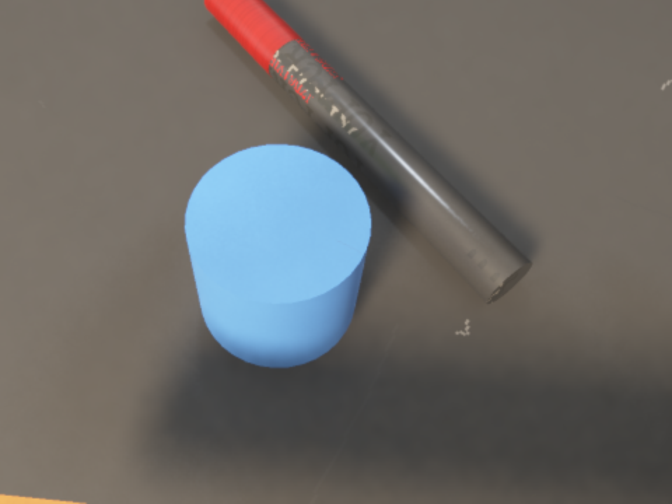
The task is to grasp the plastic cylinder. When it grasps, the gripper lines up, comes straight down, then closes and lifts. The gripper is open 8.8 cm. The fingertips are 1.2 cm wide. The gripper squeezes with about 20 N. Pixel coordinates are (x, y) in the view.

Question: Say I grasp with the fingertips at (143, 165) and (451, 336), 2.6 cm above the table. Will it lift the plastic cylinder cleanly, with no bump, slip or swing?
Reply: Yes.
